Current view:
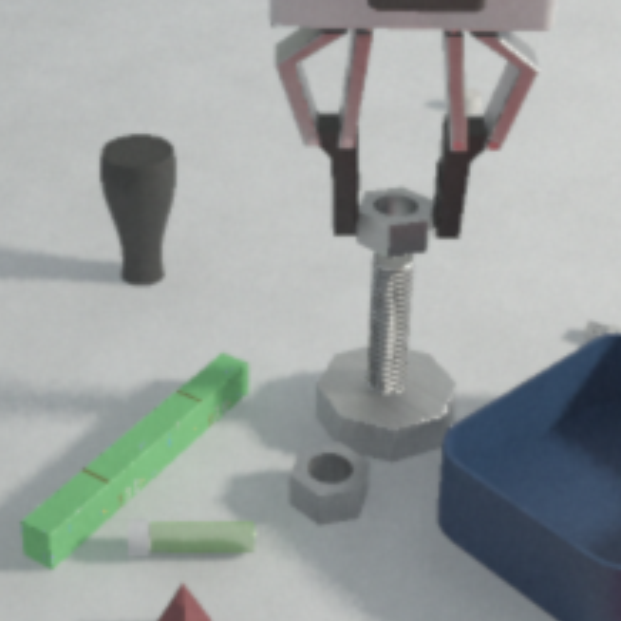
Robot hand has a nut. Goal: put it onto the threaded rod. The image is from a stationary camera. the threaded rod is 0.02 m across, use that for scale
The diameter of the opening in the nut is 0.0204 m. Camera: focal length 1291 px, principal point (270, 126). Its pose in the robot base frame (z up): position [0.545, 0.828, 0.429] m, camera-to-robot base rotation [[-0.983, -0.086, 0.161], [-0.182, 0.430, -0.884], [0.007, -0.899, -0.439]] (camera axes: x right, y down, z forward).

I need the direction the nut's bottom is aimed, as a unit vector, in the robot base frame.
[0.00, 0.01, -1.00]
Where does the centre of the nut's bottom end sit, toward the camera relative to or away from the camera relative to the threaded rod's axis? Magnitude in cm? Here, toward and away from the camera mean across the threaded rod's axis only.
Can't tell exactly from this view: probably between 0.30 cm toward and 0.80 cm away. I'd look again from closer, or from another side.
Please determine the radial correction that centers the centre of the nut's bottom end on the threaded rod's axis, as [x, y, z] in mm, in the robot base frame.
[-0.1, 0.0, 0.0]
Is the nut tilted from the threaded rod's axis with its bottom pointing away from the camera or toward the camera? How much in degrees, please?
0.3 deg toward
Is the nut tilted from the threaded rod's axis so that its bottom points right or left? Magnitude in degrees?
0.0 deg
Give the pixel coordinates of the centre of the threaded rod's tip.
(393, 257)
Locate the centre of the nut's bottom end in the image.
(394, 238)
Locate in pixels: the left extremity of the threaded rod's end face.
(373, 256)
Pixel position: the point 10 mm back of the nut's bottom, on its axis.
(395, 219)
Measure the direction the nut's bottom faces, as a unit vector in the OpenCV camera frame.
[-0.01, 0.90, 0.43]
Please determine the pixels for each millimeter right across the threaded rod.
2.2
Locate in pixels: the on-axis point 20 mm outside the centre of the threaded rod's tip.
(395, 219)
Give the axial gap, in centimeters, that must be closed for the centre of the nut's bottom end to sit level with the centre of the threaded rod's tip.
1.04 cm
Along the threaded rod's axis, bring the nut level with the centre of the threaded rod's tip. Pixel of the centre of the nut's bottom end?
(393, 257)
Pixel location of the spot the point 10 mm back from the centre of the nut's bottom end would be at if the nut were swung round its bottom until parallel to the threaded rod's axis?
(395, 219)
